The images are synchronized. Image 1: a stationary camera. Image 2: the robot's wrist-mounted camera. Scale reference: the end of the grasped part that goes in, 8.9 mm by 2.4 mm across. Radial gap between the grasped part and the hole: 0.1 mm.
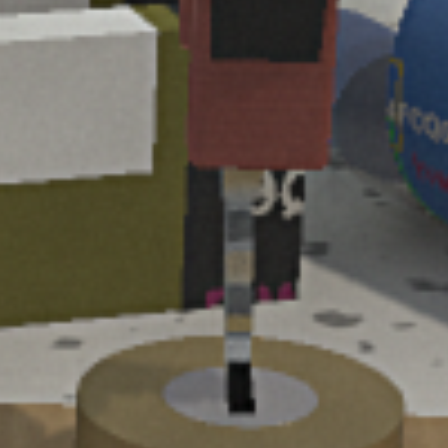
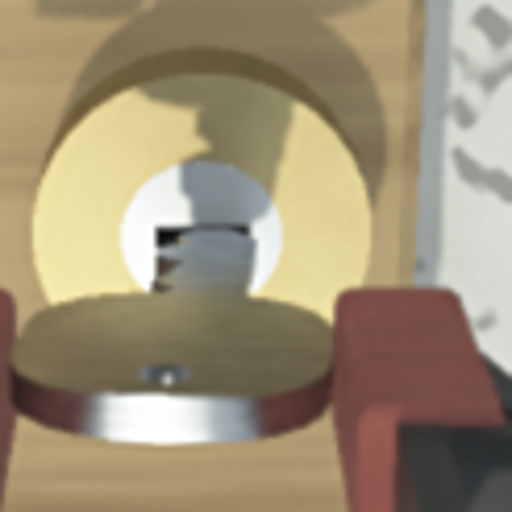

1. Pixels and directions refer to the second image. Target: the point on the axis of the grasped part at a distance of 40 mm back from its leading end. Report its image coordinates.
[165, 391]
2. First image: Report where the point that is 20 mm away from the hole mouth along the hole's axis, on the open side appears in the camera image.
[250, 202]
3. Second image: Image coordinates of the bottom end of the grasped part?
[211, 240]
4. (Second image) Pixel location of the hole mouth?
[202, 237]
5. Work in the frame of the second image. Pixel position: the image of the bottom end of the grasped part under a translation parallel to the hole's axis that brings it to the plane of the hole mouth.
[211, 234]
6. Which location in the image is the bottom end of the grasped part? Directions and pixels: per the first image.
[237, 374]
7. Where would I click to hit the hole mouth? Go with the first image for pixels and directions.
[240, 396]
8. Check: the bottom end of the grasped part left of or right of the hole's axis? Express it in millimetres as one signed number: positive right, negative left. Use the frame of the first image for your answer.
-0.4
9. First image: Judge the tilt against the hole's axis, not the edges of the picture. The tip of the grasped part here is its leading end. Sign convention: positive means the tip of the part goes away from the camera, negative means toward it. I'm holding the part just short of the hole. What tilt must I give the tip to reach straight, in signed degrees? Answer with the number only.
-6.1
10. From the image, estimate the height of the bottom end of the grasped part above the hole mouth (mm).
1.9 mm
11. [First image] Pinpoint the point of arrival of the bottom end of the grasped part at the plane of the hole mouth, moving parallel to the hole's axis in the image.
[236, 392]
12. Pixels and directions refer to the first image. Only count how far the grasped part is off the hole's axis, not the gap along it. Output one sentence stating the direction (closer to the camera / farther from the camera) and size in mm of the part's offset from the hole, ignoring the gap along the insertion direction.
The part is 0.9 mm farther from the camera.
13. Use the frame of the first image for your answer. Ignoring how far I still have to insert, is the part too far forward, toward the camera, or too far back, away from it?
It's too far back.
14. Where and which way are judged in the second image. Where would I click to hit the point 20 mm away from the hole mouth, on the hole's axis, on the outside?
[205, 313]
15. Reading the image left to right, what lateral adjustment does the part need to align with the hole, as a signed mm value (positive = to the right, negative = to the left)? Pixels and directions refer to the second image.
-0.9 mm
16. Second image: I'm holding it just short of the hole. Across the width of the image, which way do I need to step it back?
To the left.
